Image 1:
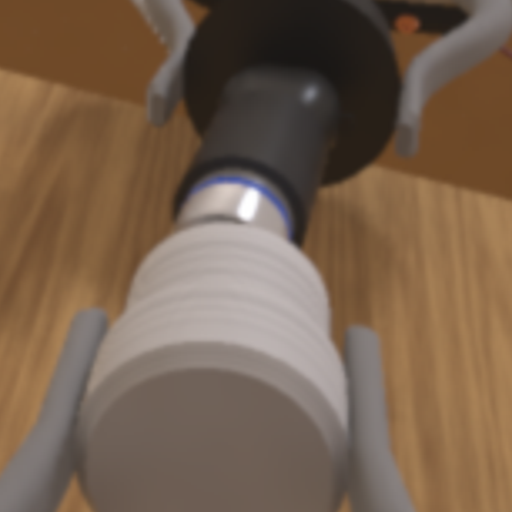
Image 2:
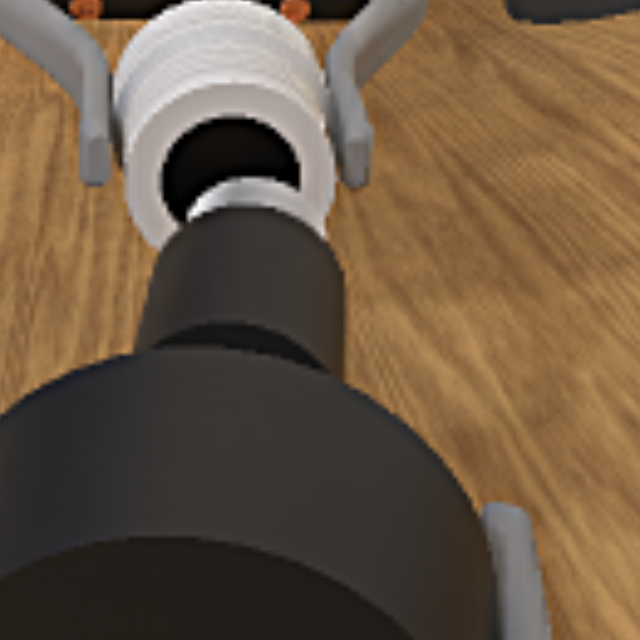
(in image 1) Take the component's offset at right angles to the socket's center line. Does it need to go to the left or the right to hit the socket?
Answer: right
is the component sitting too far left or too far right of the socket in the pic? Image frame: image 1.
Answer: too far left
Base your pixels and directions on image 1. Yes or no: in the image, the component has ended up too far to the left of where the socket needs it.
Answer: Yes
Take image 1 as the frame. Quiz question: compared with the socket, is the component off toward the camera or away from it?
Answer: Away from it
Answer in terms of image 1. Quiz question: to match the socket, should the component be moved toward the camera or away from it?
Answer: Toward it
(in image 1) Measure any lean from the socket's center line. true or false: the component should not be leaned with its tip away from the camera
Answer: true
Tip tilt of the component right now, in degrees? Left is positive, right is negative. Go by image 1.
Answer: +8°
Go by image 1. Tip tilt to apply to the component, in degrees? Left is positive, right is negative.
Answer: -8°
